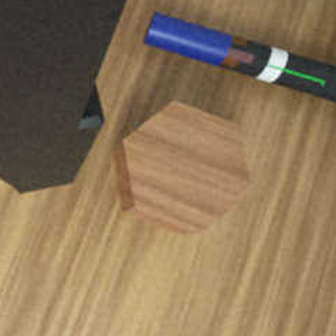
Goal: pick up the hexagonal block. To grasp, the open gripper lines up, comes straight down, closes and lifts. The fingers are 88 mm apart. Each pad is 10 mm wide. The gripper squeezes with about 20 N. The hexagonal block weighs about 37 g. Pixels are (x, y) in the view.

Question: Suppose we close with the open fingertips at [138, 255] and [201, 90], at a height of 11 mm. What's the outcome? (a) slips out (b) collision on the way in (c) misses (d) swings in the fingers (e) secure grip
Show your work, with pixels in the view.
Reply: Way in: clear.
The fingers overlap it by 15 mm from their tips.
Width at the pads: 51 mm
Once gripped, the pads press on it head-on.
Weight: about 37 g
Center of mass: [176, 170], 2 mm horizontally from the middle of where it's gripped
The pads can hold that.
Answer: e
